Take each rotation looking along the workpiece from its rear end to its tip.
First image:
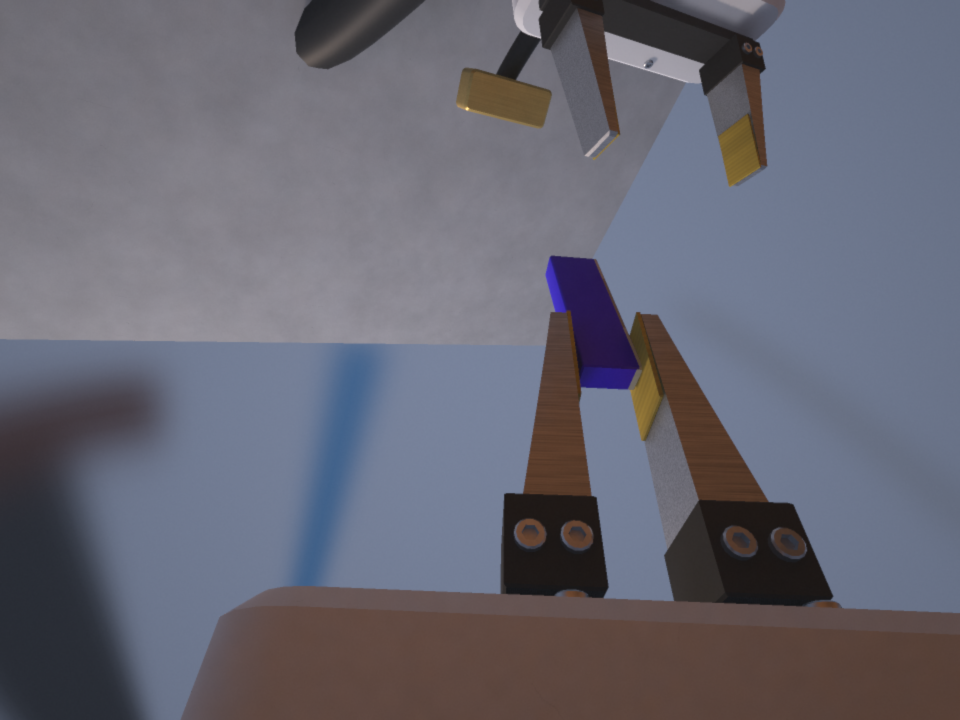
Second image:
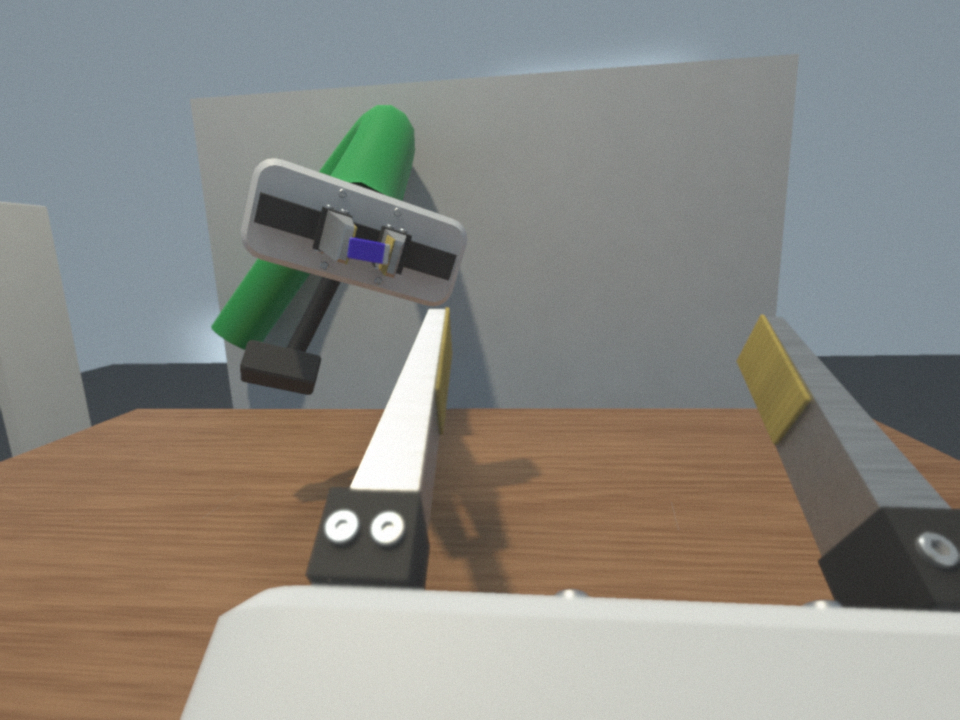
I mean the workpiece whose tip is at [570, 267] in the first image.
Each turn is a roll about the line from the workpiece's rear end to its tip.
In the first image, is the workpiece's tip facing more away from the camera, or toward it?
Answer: away

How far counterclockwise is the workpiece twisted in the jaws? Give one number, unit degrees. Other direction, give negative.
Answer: -7
